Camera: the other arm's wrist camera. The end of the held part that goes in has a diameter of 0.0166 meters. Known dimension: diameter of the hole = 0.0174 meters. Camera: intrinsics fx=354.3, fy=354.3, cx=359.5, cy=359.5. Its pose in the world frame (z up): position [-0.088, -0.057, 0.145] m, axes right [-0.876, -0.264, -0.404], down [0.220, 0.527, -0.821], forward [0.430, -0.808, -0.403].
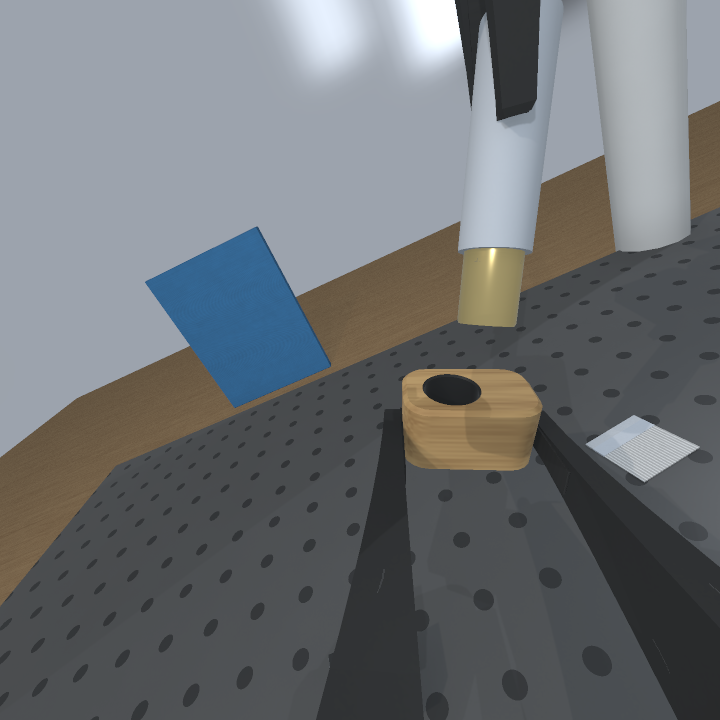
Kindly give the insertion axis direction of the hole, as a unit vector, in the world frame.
[0.36, 0.07, -0.93]
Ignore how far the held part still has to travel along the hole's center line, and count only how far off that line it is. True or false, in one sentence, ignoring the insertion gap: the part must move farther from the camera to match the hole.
False, it must not move farther from the camera.
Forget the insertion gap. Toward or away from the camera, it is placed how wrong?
Too far away from the camera
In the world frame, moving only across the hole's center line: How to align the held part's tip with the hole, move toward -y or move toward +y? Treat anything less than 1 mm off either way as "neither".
+y
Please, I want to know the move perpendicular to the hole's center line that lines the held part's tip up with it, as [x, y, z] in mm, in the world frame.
[7.4, 2.6, 3.1]
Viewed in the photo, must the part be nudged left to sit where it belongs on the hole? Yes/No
Yes
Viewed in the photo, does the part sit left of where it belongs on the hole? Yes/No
No
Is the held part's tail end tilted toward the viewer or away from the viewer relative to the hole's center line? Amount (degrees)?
away, 20°
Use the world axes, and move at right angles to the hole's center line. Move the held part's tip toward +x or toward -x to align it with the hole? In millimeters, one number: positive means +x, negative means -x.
7.4
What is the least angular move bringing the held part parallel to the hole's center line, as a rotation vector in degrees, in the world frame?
[-18, 0, -7]
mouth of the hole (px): [451, 388]
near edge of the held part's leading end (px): [486, 325]
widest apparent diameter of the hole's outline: 55 px
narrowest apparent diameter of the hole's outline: 28 px
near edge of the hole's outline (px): [448, 403]
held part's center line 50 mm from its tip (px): [506, 142]
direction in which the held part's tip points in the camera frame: [-0.05, 0.99, 0.16]
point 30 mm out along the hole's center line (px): [459, 300]
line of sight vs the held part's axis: 88°
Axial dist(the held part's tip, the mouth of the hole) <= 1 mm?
no
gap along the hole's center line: 22.1 mm
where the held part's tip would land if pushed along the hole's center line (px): [477, 387]
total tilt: 20°
